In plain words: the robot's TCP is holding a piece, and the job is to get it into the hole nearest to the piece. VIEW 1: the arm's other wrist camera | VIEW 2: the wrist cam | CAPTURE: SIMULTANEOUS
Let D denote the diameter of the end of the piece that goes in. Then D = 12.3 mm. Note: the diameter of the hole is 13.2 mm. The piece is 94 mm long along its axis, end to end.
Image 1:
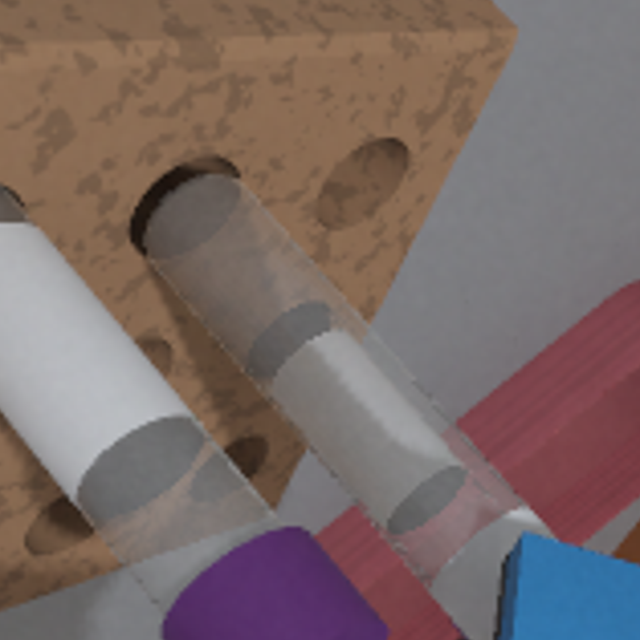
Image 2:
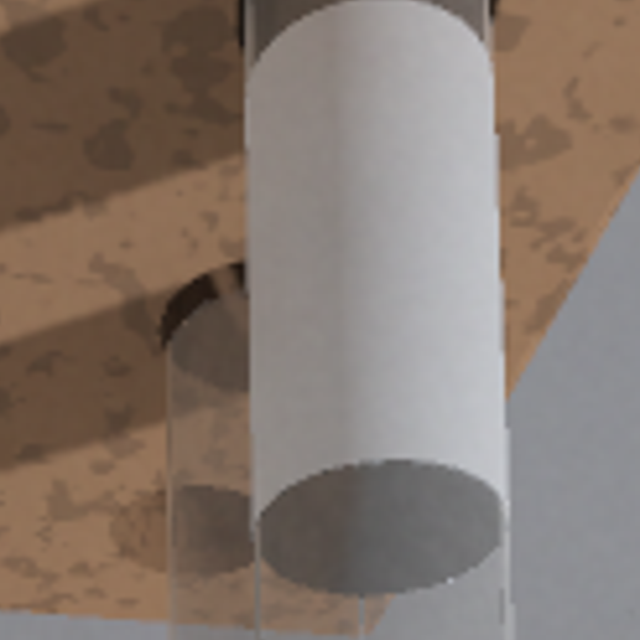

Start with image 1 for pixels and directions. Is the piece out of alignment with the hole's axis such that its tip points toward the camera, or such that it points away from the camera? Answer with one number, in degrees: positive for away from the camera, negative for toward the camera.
0

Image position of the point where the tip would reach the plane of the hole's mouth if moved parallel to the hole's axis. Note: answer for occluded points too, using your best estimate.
[186, 209]

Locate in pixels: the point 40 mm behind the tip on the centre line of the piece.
[441, 505]

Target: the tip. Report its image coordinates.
[193, 217]

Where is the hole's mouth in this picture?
[186, 209]

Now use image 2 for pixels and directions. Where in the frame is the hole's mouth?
[262, 329]

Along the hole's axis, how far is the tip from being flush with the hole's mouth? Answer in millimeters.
1 mm

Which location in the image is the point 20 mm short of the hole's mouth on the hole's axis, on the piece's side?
[267, 623]

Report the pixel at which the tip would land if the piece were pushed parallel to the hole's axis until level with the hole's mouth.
[260, 329]

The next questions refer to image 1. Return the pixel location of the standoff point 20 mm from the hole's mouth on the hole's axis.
[306, 348]

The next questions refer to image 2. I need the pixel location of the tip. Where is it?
[261, 346]
